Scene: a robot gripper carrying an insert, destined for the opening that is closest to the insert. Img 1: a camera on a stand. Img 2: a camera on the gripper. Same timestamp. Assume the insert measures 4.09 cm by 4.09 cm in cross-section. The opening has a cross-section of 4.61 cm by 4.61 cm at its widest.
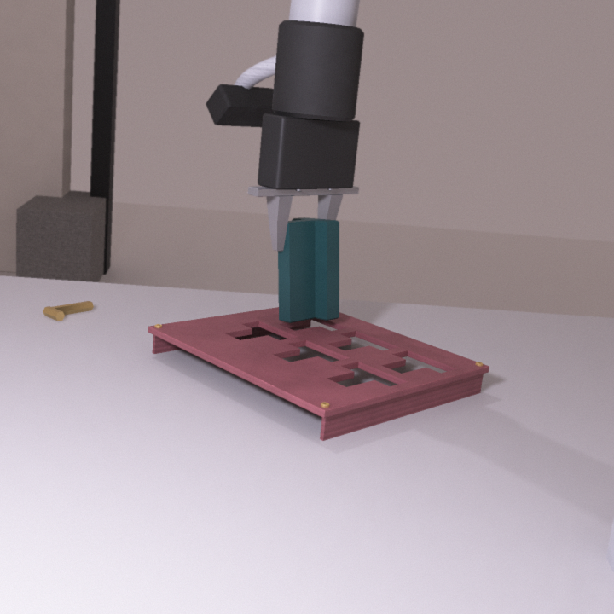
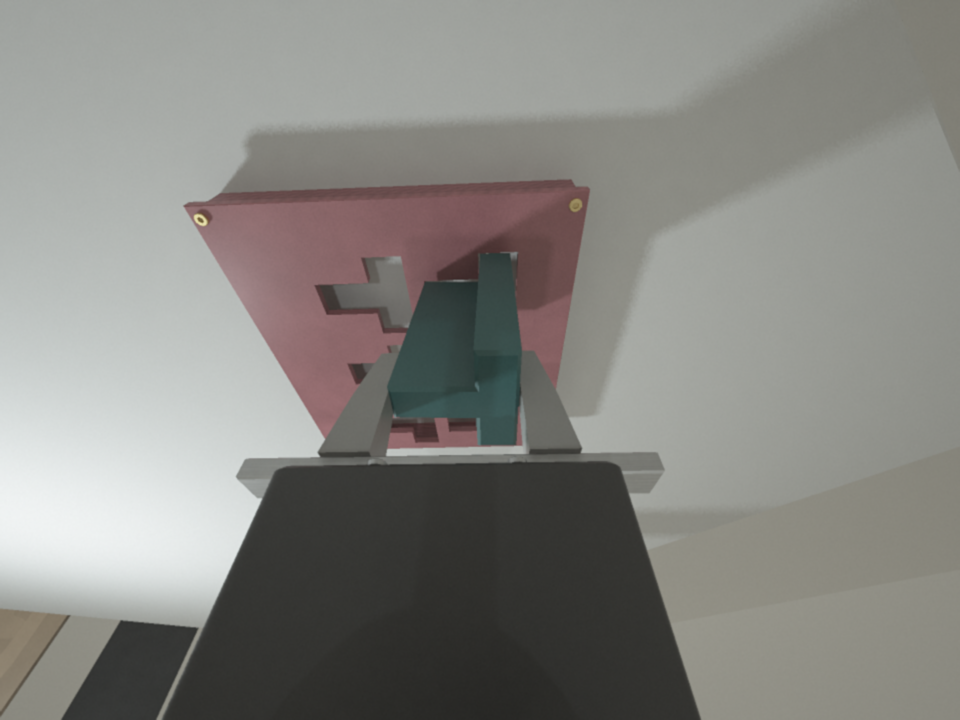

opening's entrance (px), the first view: [307, 323]
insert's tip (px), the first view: [303, 318]
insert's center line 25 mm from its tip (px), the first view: [303, 288]
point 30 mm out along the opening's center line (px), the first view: [311, 287]
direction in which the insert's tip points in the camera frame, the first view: [0.01, 0.98, 0.19]
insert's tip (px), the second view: [467, 293]
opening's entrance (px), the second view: [471, 295]
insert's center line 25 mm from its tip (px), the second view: [464, 318]
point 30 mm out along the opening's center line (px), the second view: [470, 333]
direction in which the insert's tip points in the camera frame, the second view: [0.03, -0.60, 0.80]
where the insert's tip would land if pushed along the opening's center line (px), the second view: [467, 289]
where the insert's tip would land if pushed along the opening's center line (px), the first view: [303, 322]
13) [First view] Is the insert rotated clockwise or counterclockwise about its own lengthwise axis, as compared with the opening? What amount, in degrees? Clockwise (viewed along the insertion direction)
1° clockwise
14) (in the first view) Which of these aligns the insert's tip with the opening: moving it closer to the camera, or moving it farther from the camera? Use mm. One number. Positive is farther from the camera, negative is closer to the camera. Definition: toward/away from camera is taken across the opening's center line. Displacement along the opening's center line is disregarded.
-1.6
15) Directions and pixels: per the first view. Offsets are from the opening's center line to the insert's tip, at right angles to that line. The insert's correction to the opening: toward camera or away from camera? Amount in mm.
Toward camera, 1.6 mm.
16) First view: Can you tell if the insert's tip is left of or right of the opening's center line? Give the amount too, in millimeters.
3.9 mm left
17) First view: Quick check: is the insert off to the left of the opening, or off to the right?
It's off to the left.
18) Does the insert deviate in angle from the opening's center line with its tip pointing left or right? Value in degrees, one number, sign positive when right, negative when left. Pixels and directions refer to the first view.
+6
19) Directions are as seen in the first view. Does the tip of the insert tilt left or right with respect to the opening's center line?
right
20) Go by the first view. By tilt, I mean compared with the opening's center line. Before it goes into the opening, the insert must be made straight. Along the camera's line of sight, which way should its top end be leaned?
Toward the camera
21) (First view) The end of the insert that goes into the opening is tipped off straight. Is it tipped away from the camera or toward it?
toward
